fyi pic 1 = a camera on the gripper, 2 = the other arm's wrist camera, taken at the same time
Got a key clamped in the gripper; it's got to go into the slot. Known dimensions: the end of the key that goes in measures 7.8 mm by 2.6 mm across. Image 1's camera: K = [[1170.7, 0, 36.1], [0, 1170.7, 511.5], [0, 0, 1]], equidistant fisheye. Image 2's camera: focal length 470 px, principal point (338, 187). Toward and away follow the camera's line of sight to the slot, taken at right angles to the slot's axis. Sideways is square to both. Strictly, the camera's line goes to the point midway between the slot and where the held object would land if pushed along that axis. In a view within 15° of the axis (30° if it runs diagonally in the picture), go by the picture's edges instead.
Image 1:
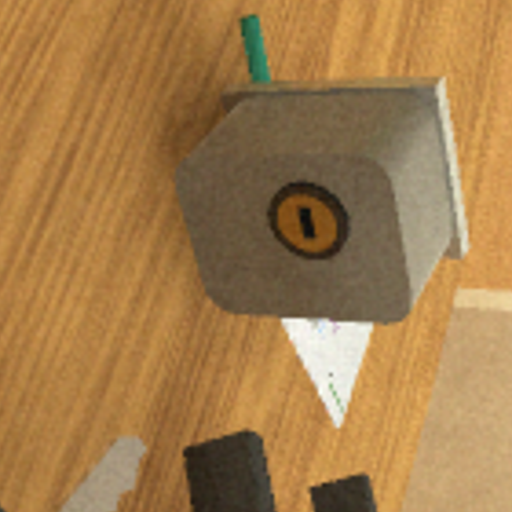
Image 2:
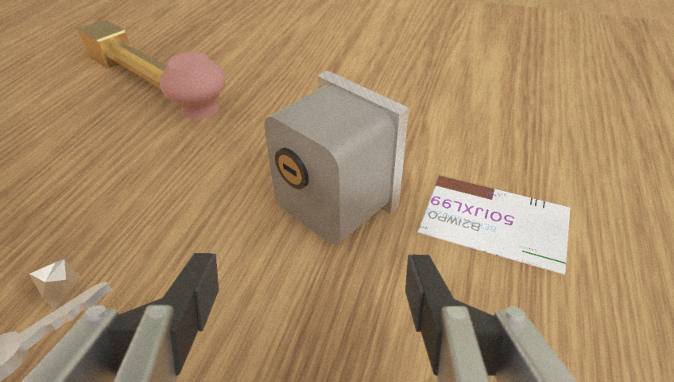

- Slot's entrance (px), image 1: (306, 223)
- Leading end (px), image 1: (137, 444)
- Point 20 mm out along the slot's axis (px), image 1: (270, 271)
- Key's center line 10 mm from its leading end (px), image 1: (108, 482)
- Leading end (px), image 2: (109, 285)
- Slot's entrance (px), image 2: (289, 169)
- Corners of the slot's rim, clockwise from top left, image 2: (282, 162), (296, 171), (297, 177), (283, 168)
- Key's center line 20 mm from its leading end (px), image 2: (45, 327)
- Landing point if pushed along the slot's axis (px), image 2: (288, 168)
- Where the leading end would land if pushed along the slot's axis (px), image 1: (308, 221)
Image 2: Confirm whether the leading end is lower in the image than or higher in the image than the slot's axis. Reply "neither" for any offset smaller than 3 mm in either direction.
neither
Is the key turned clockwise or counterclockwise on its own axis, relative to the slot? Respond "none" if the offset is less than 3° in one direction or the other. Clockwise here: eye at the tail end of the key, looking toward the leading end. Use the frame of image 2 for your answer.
Counterclockwise
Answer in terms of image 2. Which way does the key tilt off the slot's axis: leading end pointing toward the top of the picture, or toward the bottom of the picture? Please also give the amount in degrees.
0.0°
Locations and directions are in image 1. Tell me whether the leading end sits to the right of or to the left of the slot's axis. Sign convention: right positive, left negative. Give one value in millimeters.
0.0
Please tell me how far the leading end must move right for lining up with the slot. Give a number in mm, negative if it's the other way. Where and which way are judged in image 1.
0.0
